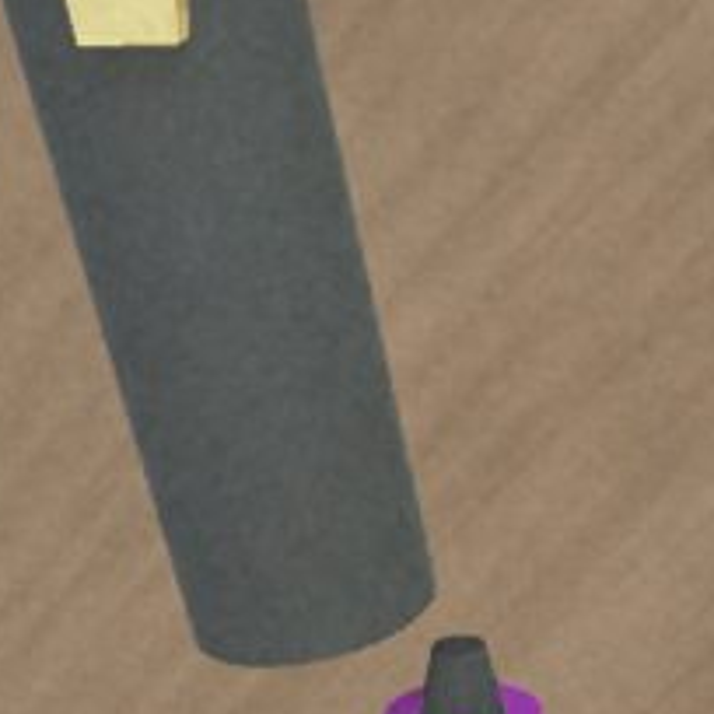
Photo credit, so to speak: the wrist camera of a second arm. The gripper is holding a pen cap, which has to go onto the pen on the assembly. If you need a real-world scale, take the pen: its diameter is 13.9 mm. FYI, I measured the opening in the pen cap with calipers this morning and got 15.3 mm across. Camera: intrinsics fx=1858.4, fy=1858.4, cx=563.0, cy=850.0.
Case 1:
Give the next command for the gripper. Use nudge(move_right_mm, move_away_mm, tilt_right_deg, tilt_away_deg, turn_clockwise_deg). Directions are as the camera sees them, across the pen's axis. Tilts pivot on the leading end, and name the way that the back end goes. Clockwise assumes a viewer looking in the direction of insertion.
nudge(10.5, -0.4, 8, 1, 0)
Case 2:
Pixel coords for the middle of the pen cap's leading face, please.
x=316, y=612
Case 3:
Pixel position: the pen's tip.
x=458, y=645
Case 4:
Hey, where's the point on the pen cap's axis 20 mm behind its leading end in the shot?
x=248, y=353
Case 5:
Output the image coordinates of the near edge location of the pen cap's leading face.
x=316, y=664
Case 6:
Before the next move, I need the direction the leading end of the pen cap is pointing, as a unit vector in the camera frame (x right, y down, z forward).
[0.17, 0.84, 0.52]
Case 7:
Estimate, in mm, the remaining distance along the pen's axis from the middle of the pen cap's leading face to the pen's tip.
3 mm
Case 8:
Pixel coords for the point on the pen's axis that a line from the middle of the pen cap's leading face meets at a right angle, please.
x=456, y=604
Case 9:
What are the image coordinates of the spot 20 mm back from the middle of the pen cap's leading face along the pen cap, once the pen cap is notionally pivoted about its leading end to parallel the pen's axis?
x=290, y=345
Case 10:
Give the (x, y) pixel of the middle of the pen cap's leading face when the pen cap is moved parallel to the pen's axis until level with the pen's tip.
x=320, y=652
